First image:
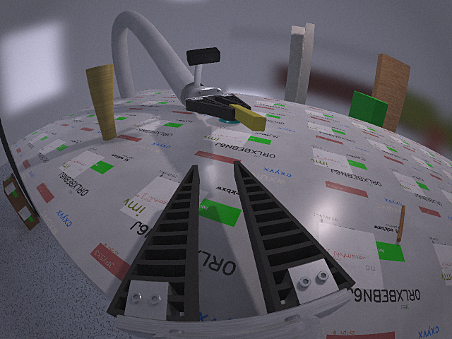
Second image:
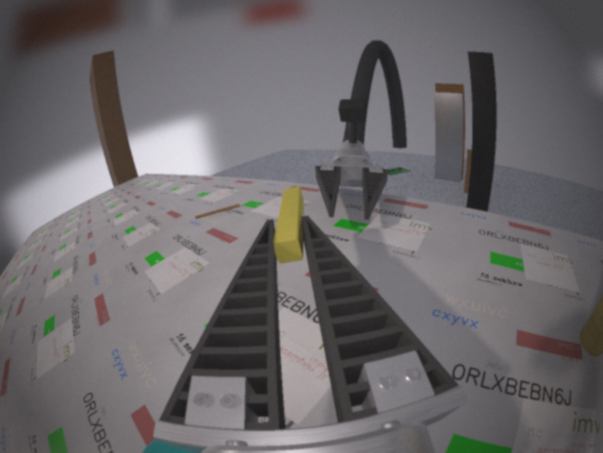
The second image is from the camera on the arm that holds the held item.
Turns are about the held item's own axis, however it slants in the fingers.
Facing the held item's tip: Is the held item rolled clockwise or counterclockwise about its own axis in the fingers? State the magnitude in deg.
Clockwise, 9.6°
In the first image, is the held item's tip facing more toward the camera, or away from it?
Toward
